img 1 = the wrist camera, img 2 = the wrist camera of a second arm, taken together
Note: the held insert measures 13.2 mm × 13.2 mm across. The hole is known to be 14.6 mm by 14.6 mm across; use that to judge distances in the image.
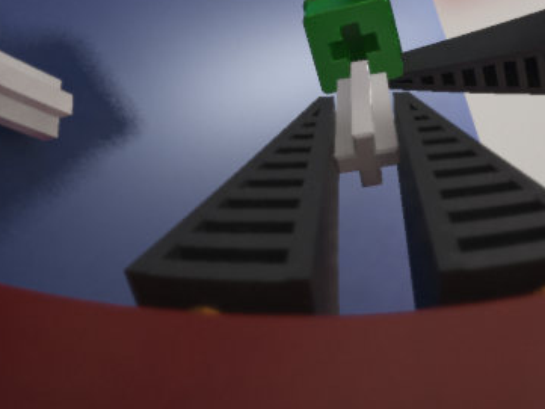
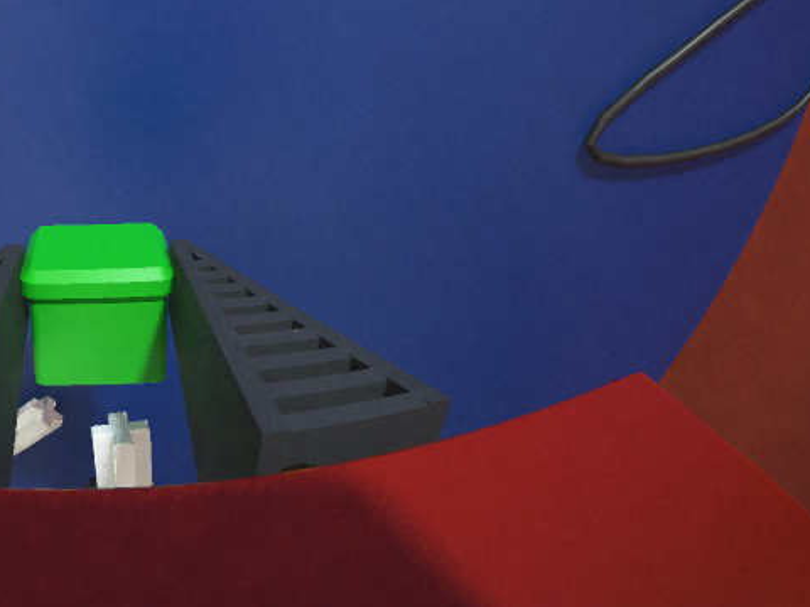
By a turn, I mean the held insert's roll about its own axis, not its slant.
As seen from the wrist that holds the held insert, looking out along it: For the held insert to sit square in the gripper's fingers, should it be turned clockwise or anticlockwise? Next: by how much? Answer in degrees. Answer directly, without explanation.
6° clockwise
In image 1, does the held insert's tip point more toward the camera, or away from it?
Away
